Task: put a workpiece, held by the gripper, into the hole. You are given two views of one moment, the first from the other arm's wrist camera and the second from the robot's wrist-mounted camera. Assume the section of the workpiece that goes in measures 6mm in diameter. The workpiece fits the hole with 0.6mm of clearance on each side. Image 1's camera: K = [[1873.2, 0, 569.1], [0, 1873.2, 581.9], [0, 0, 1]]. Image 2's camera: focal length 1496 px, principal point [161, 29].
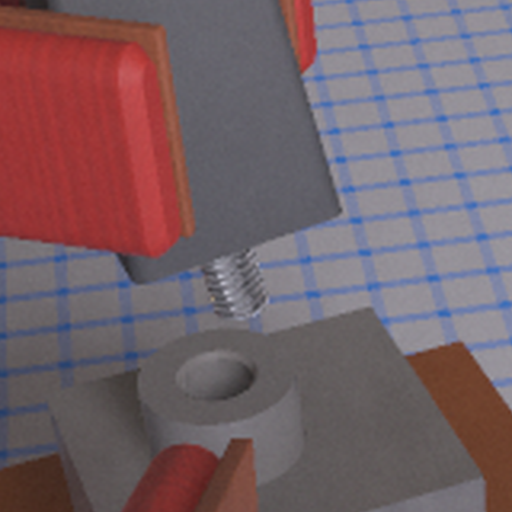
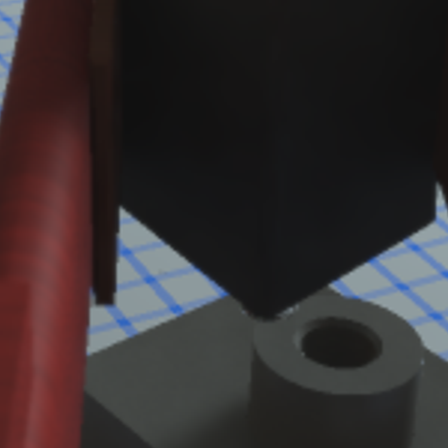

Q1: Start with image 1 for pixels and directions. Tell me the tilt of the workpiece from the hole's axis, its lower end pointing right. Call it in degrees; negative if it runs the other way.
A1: 7.0

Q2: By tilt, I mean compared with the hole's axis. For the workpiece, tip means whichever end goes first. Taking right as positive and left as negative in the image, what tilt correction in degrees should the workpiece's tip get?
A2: -7.0°

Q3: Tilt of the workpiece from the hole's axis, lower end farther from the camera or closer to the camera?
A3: closer

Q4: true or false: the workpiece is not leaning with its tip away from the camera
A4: true

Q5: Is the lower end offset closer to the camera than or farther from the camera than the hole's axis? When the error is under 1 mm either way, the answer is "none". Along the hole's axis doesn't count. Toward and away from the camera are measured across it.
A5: farther

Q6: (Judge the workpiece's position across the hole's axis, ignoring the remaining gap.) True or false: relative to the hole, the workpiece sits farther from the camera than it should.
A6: True

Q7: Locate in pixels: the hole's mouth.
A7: [216, 375]

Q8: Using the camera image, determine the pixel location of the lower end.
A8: [242, 306]

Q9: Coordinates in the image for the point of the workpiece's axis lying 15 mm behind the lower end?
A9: [202, 177]

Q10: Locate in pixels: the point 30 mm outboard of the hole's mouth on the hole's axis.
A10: [172, 115]

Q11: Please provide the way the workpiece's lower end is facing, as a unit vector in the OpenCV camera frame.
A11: [0.15, 0.76, 0.63]

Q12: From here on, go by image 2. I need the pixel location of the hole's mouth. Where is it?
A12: [338, 342]

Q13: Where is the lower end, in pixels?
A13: [267, 302]

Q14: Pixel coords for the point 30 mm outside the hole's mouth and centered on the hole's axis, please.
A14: [367, 55]

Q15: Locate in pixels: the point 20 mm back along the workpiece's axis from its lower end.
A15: [276, 130]

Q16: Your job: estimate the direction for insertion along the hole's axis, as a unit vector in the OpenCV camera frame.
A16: [-0.04, 0.92, 0.39]

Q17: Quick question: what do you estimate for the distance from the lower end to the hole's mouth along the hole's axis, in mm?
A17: 4

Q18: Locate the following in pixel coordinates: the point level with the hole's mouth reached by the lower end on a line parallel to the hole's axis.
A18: [265, 336]

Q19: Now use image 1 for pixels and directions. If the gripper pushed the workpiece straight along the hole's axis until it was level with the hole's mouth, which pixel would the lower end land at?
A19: [246, 336]

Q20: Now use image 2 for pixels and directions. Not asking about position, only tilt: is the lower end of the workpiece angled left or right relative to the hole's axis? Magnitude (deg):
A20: 1.0° right

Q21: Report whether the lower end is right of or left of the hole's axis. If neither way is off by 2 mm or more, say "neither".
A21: left
